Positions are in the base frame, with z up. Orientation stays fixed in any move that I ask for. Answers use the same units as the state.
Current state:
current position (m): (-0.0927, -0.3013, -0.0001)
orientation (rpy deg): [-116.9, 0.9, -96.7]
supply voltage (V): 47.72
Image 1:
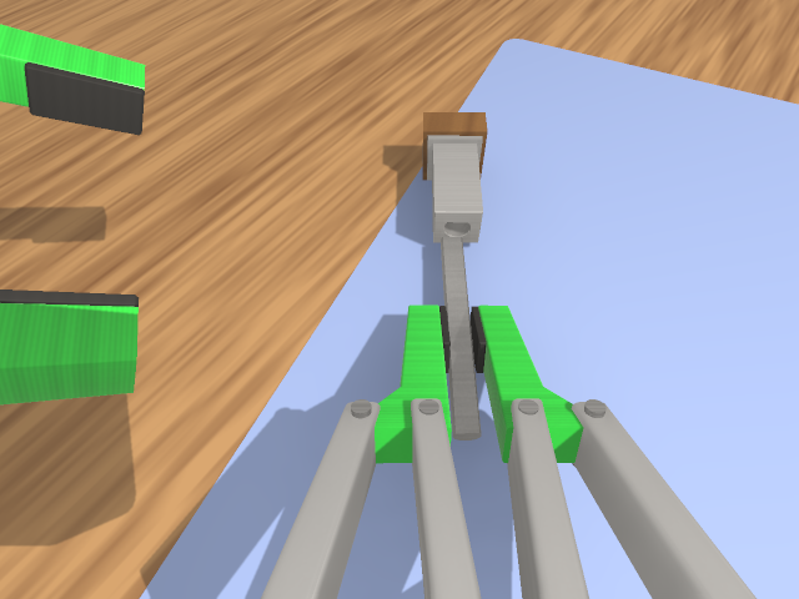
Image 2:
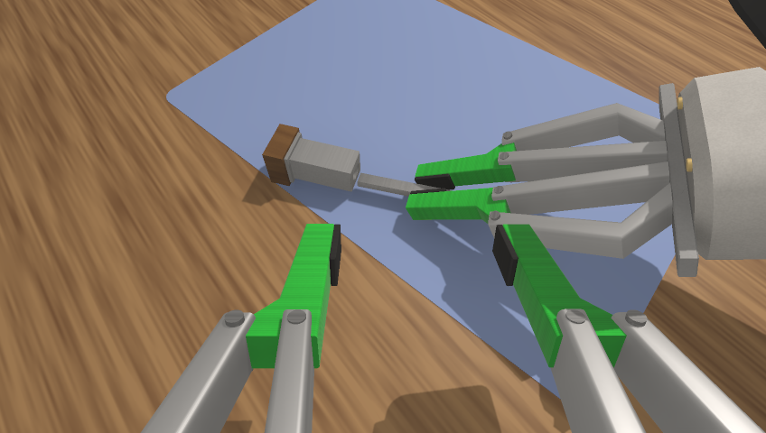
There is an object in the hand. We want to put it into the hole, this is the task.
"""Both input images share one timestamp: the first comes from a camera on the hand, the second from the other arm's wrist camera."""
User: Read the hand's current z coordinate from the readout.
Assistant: -0.0001 m
